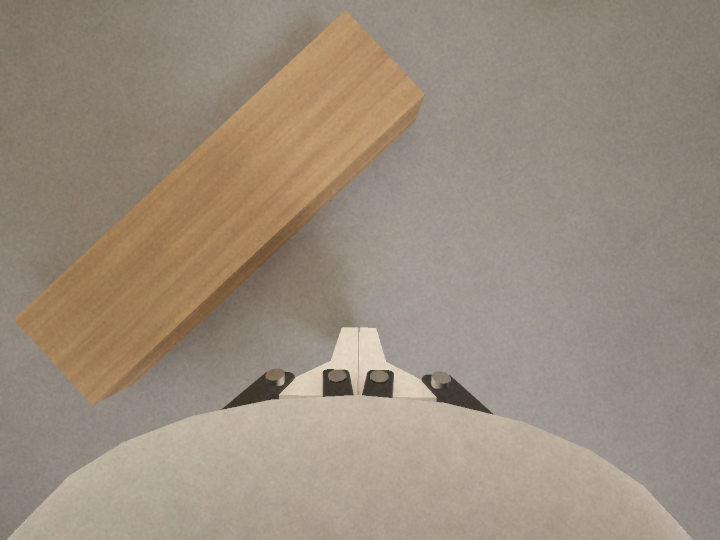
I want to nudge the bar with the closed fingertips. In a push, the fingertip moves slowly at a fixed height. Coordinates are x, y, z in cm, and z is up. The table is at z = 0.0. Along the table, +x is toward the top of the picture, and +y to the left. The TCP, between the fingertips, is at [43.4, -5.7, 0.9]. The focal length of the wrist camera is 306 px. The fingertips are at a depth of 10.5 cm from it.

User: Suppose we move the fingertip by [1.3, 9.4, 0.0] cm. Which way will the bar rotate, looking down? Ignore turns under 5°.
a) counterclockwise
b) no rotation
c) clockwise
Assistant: c
